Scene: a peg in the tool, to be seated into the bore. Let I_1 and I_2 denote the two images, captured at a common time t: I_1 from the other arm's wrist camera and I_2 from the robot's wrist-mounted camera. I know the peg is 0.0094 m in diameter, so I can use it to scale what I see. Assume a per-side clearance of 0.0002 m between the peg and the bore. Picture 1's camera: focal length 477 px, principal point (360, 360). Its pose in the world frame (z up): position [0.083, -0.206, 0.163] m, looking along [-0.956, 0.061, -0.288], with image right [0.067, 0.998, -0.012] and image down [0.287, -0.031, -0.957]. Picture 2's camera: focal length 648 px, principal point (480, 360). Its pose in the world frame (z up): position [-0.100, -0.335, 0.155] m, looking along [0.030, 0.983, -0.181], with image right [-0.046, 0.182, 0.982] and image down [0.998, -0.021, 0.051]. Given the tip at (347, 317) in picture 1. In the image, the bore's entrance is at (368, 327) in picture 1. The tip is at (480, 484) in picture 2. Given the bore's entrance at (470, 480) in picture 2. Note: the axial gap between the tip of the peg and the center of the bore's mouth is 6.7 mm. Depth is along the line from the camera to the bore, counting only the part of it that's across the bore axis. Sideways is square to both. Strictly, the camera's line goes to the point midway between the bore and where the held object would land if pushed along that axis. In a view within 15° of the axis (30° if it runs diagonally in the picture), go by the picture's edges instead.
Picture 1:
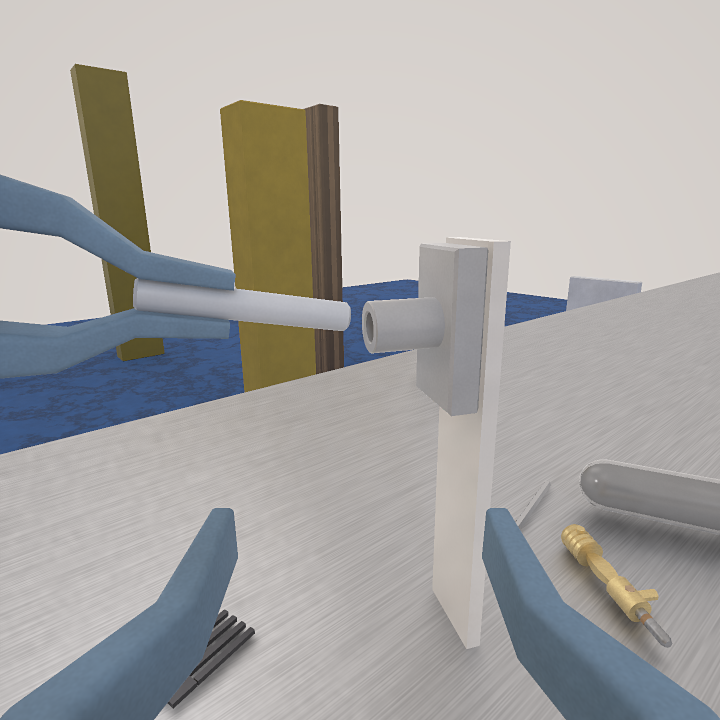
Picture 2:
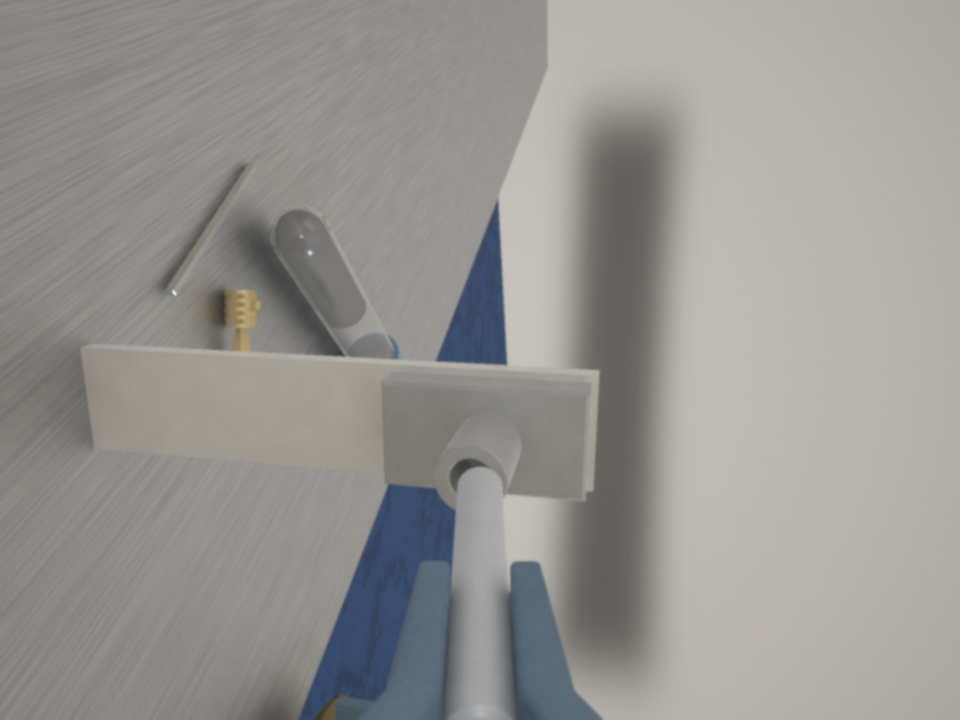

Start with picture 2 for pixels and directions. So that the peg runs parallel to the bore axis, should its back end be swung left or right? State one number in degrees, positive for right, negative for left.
-12
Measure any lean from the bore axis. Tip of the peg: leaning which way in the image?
Left
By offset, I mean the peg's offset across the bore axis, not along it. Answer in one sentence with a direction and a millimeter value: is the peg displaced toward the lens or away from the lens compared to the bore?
It is displaced 3.4 mm toward the lens.
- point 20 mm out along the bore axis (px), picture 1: (308, 332)
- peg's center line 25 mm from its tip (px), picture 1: (270, 308)
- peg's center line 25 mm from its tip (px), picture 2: (480, 554)
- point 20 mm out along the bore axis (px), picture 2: (449, 522)
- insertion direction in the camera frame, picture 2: [0.19, -0.23, 0.96]
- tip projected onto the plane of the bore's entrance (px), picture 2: (485, 472)
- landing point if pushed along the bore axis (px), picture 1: (366, 315)
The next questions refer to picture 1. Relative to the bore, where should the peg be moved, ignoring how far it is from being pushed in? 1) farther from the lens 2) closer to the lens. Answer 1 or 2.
2
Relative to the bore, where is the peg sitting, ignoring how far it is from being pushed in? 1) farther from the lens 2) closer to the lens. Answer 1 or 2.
1
